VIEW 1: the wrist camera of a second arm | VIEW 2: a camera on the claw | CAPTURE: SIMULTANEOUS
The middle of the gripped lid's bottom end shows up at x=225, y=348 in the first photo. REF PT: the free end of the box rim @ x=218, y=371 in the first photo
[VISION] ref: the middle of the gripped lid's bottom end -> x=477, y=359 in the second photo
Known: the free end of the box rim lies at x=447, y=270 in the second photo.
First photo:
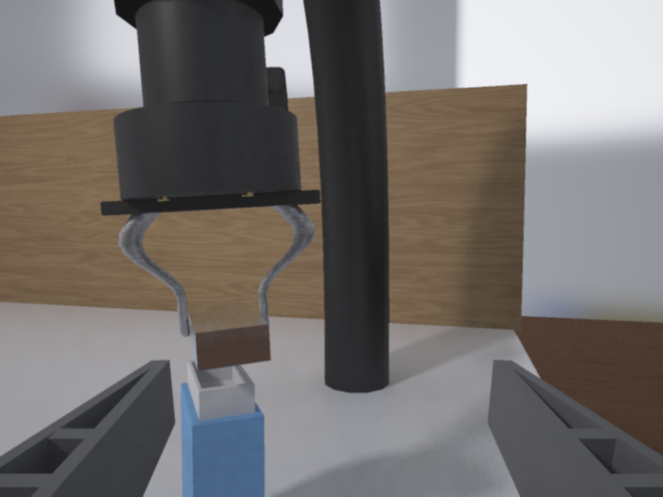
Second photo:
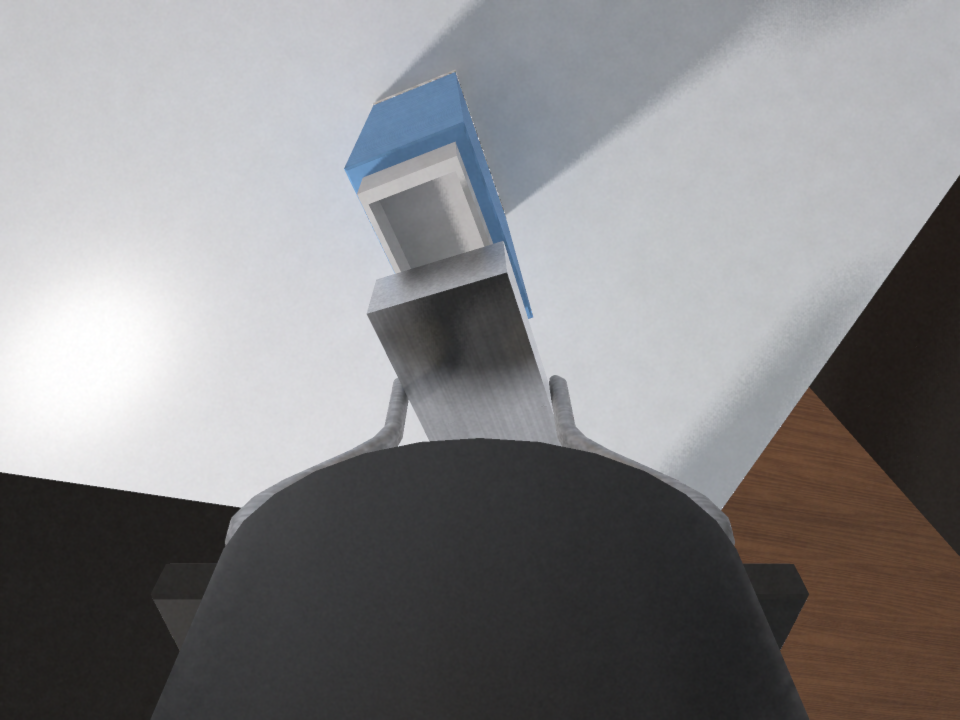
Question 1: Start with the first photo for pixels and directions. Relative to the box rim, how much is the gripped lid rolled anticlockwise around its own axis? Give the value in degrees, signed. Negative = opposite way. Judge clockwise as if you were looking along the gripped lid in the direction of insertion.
-2
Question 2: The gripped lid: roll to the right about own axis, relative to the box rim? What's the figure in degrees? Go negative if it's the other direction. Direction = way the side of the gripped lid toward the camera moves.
-2
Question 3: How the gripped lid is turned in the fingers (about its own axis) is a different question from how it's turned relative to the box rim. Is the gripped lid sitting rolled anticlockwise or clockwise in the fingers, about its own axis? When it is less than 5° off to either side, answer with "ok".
anticlockwise
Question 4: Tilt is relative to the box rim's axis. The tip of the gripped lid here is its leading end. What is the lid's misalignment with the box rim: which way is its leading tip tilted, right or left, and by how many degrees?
Right, 3 degrees
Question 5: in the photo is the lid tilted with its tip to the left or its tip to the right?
right
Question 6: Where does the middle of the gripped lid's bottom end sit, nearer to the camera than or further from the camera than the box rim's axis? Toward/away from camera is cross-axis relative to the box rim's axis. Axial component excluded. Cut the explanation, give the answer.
nearer
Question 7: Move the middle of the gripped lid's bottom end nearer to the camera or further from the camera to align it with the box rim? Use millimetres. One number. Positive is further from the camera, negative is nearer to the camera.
17.5
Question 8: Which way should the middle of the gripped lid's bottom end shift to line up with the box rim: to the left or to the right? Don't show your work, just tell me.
left
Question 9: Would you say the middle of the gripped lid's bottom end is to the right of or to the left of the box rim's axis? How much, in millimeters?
3.5 mm right
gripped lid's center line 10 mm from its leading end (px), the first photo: x=224, y=327
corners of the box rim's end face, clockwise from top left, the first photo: x=187, y=359, x=233, y=355, x=254, y=384, x=198, y=391
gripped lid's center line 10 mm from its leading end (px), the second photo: x=478, y=384
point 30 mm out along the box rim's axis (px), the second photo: x=449, y=331
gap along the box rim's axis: 15.7 mm
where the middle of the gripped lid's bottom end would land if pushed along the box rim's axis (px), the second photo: x=474, y=327
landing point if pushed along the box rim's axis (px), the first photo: x=226, y=382
